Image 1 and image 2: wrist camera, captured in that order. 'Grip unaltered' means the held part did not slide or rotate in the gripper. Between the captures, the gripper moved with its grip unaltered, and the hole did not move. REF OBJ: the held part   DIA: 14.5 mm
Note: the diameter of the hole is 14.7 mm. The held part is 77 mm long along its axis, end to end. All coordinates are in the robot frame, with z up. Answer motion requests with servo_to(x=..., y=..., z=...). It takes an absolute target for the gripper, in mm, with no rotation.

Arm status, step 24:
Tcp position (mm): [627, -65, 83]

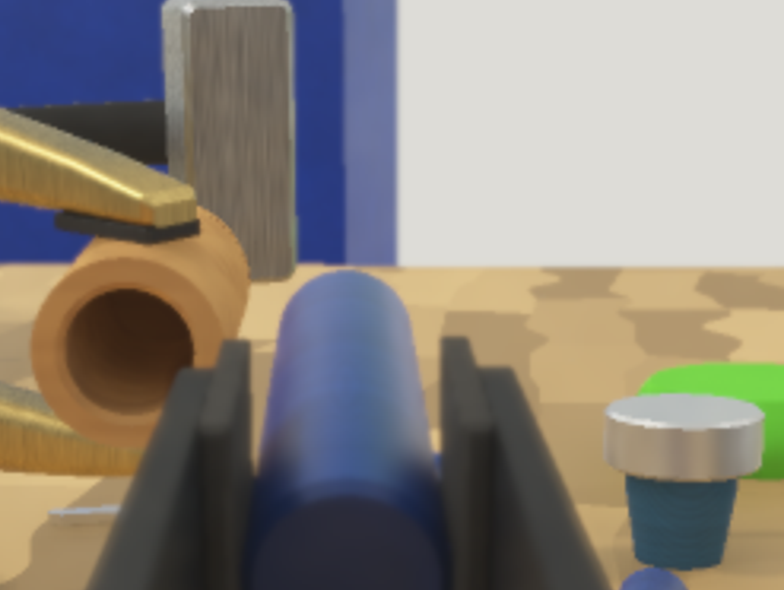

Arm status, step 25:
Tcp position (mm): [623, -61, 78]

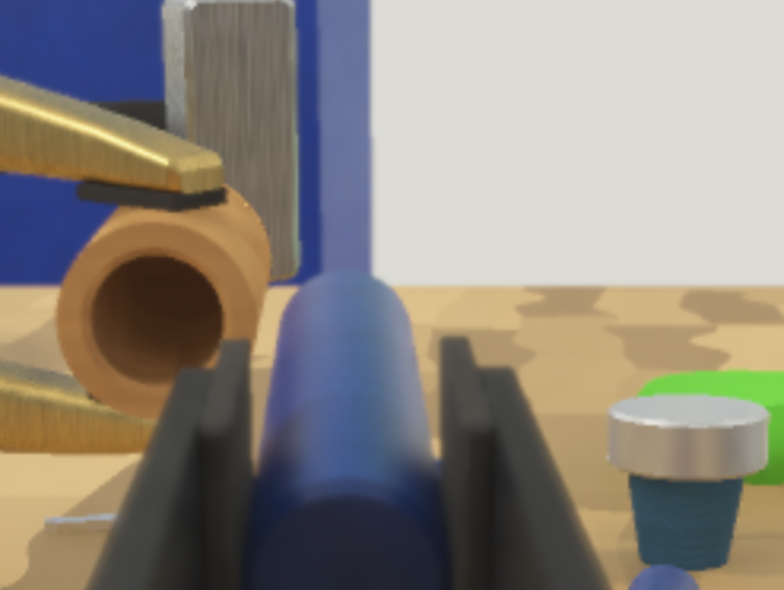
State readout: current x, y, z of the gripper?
[623, -61, 78]
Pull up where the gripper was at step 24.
[627, -65, 83]
